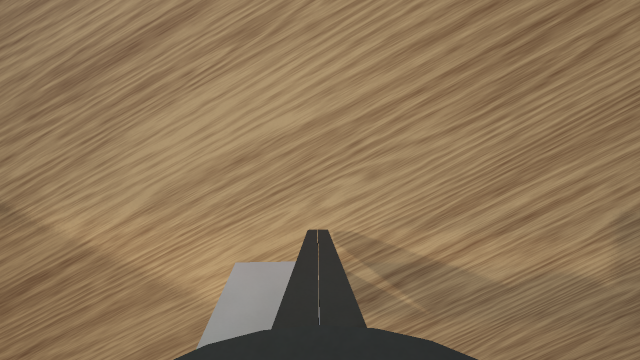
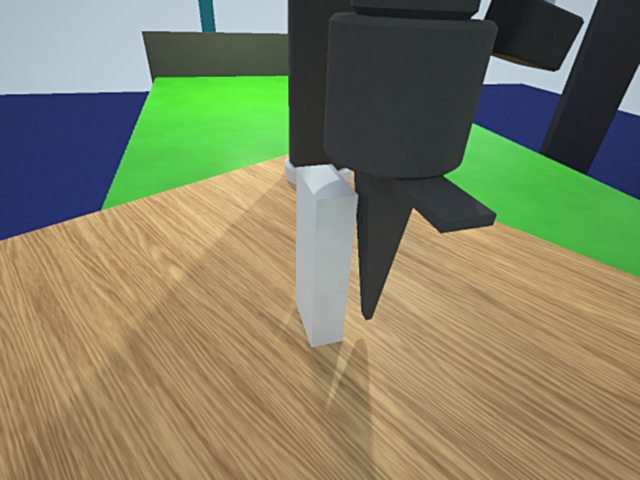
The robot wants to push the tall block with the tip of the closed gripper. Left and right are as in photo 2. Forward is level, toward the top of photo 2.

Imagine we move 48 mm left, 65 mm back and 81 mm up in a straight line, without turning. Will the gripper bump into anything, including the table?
Yes.
